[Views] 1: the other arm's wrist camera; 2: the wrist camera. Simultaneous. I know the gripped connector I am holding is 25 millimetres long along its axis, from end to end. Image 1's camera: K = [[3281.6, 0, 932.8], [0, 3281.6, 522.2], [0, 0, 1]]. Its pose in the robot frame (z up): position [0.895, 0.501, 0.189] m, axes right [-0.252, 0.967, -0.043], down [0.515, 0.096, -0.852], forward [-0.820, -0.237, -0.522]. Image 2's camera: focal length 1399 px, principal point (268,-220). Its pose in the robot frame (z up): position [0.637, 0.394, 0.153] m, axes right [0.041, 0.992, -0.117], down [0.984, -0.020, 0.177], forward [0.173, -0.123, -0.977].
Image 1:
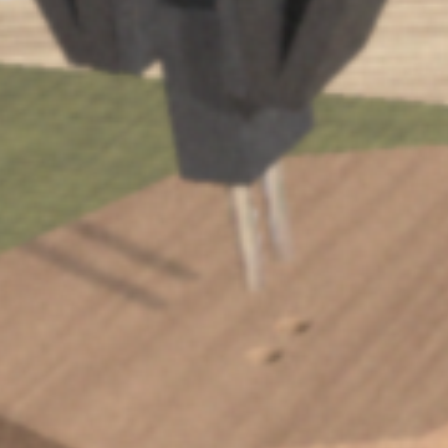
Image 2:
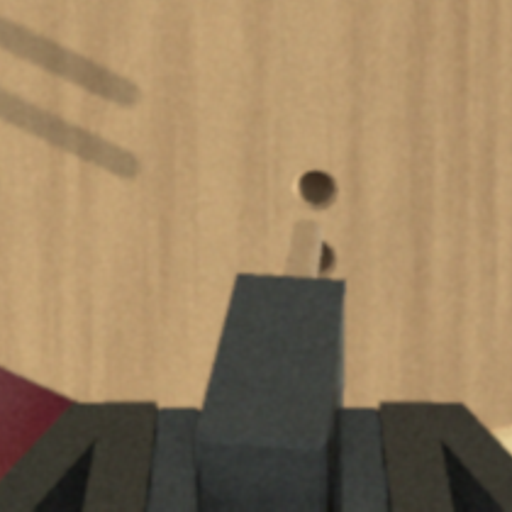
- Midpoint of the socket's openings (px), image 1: (279,340)
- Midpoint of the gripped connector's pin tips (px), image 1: (268,271)
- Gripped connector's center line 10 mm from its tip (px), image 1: (249,158)
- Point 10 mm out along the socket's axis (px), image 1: (260,229)
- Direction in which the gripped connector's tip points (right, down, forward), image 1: [0.04, 0.85, 0.52]
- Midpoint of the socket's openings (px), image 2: (315,224)
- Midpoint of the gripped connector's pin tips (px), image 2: (306,270)
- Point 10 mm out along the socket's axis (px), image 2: (301,304)
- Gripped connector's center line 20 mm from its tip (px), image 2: (271,480)
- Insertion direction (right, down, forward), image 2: [0.12, -0.18, 0.98]
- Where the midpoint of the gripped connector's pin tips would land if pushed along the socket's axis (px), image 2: (315,223)
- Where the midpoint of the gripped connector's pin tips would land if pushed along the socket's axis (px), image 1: (280,339)

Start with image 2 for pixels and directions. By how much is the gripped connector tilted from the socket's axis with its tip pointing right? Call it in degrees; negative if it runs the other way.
0

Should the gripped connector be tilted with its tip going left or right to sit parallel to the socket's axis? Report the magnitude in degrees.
0°

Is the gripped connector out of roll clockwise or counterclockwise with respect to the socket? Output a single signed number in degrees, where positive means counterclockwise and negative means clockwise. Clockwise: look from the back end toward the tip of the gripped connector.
0
